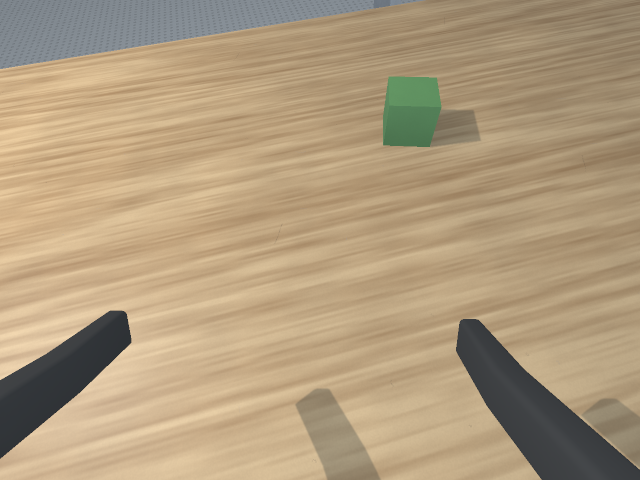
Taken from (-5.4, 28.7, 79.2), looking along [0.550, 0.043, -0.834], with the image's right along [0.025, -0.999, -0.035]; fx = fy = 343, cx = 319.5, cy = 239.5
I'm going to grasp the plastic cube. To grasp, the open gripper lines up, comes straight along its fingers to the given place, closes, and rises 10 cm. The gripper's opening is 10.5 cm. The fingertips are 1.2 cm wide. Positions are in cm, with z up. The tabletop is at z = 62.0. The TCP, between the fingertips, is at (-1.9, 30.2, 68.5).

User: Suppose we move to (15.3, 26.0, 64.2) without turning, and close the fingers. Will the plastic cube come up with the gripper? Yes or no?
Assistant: Yes
